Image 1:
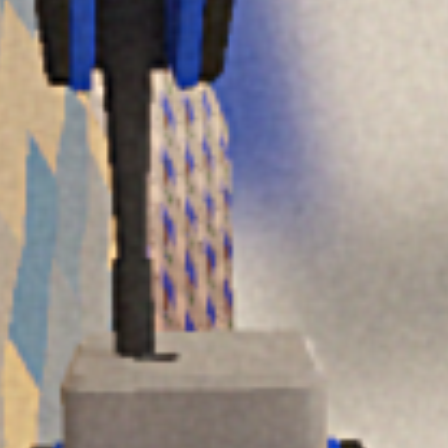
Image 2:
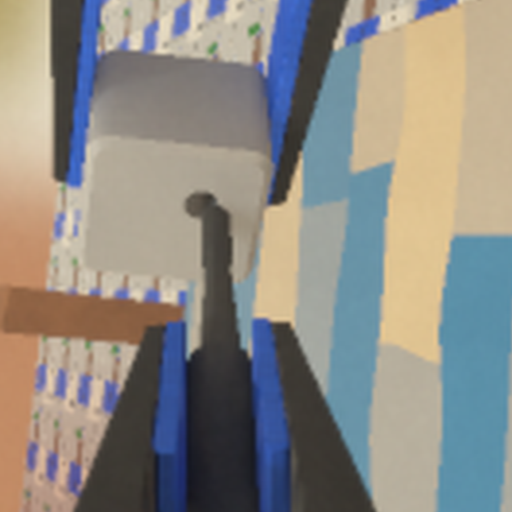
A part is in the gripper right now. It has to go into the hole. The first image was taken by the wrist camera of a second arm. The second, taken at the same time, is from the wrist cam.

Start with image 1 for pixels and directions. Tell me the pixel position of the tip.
(134, 353)
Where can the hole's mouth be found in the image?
(156, 357)
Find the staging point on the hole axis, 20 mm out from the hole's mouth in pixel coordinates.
(152, 156)
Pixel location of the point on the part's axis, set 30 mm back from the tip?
(126, 52)
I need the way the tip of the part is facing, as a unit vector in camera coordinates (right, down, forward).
[0.02, 0.99, 0.14]
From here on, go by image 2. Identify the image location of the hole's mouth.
(200, 205)
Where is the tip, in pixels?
(215, 217)
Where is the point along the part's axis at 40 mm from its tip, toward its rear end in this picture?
(221, 441)
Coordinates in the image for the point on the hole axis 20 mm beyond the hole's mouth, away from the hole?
(201, 304)
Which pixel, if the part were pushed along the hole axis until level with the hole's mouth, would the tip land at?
(215, 216)
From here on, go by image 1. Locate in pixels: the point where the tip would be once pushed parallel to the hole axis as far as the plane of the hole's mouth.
(134, 354)
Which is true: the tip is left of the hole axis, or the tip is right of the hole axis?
left
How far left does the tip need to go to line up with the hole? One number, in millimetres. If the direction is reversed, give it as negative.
-2.2
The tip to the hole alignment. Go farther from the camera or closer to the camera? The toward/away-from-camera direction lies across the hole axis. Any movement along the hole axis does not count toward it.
closer
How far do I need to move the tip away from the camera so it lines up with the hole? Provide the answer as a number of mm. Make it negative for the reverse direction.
-1.8
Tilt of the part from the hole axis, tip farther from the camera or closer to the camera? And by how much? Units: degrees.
0°
